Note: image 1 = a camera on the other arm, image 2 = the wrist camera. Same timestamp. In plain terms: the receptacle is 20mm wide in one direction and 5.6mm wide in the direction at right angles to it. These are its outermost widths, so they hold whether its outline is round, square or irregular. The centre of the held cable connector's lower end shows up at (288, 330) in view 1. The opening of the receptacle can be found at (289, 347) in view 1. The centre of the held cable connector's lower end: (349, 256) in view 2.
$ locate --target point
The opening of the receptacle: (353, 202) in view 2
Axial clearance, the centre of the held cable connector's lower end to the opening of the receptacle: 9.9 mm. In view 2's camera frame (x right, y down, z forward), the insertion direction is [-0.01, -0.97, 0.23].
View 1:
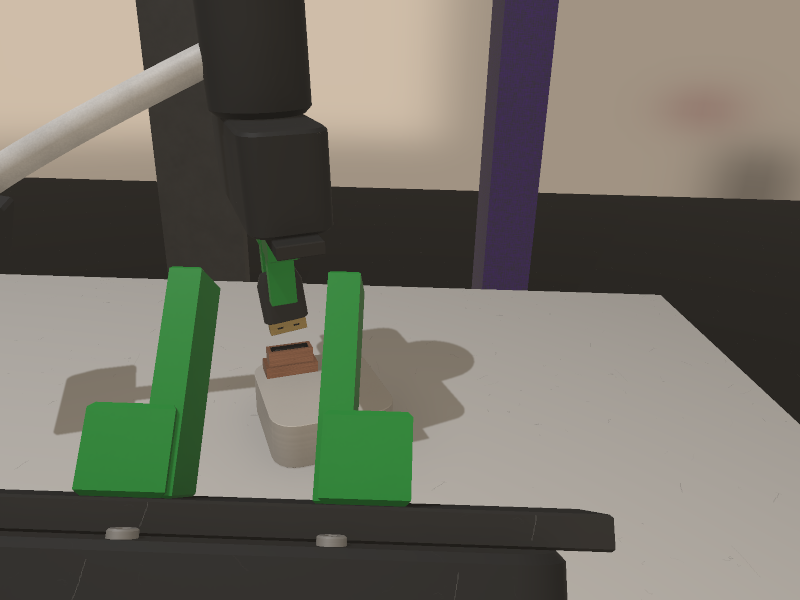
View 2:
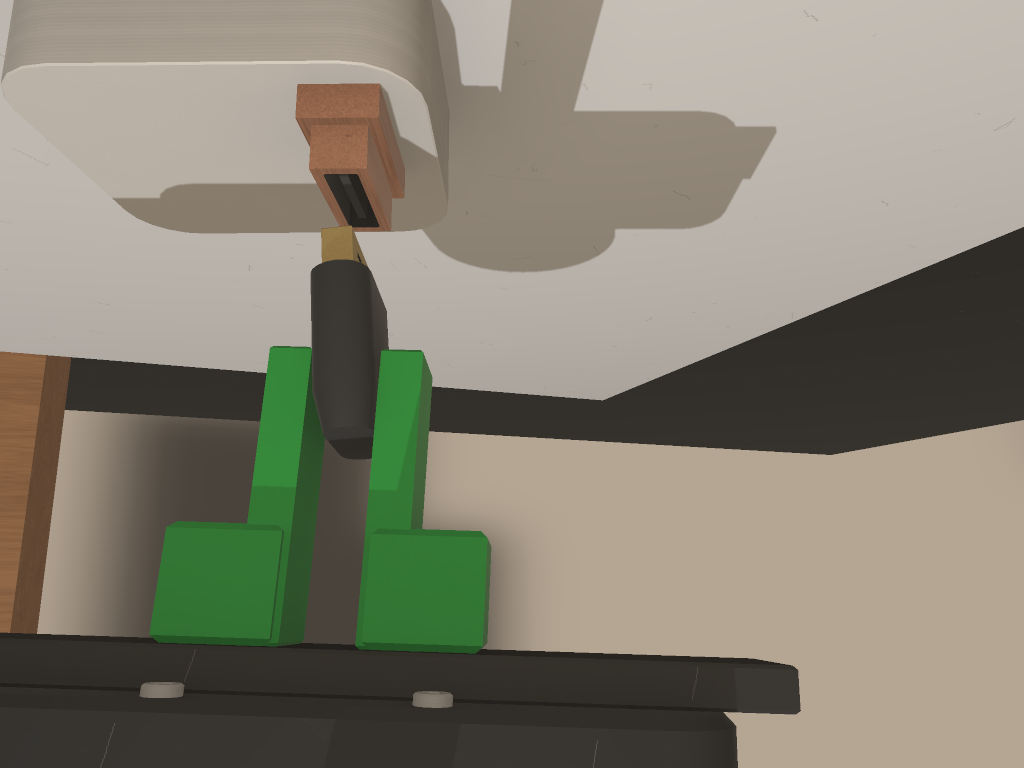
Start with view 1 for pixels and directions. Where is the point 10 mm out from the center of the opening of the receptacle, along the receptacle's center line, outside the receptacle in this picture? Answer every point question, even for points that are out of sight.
(288, 330)
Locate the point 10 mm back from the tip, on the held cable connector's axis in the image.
(285, 312)
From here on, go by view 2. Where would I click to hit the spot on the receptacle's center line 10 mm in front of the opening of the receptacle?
(351, 257)
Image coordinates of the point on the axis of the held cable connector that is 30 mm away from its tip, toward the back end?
(355, 425)
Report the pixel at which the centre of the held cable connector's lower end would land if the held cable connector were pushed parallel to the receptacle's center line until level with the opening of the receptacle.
(351, 202)
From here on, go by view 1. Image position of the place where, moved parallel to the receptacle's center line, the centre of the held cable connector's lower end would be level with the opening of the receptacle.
(289, 347)
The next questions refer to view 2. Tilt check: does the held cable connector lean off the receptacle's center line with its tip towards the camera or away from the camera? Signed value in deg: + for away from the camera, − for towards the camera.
+8
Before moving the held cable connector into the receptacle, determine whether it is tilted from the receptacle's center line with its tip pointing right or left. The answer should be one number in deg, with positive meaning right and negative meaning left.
-4
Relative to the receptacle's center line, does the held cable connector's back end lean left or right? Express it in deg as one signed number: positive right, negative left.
+4
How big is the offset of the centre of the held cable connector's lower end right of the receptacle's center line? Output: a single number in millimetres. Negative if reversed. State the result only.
0
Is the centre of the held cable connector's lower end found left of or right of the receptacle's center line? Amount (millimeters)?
0 mm
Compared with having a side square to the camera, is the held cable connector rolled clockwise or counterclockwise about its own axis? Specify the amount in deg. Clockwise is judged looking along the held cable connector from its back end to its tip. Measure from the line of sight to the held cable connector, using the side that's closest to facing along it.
Counterclockwise, 11°
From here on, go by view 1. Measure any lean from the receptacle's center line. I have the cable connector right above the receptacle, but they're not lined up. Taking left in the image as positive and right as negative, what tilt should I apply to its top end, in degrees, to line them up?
-8°
